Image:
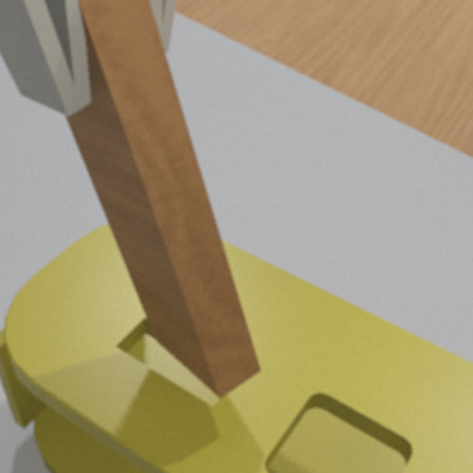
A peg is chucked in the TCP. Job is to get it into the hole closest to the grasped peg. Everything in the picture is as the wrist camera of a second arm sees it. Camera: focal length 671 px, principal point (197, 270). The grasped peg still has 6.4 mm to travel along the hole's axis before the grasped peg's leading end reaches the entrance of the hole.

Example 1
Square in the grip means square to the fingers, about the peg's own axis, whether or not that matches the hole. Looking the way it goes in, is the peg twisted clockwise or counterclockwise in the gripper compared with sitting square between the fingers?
It's twisted clockwise in the gripper.

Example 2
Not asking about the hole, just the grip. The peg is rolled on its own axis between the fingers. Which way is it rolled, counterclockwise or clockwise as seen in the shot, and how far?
Clockwise, 20.0°

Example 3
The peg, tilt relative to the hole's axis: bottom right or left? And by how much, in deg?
Right, 16.3°

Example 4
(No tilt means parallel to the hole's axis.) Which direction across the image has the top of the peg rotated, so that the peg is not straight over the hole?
Left

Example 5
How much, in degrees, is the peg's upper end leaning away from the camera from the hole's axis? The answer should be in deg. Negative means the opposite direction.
+12.9

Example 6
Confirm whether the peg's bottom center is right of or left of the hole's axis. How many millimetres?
Right, 5.1 mm

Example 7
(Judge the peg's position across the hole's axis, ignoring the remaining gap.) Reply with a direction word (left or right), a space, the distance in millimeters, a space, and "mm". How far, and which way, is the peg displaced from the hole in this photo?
right 5.1 mm

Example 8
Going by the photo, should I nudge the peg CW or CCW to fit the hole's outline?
Nudge it 20.1° CCW.

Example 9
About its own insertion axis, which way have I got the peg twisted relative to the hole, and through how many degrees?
Clockwise, through 20.1 degrees.

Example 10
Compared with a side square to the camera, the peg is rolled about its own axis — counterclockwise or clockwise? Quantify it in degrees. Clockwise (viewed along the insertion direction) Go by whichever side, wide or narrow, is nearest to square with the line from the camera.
Counterclockwise, 20.5°

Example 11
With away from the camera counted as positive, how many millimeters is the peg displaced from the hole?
-3.7 mm

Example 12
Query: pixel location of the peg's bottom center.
(205, 354)

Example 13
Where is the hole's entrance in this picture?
(176, 359)

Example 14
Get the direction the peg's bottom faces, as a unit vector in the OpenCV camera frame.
[0.27, 0.81, 0.53]

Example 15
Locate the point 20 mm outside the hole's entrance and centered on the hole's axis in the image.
(175, 287)

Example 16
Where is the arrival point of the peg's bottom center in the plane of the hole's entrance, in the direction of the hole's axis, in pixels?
(204, 376)

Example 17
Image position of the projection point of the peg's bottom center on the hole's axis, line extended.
(176, 338)
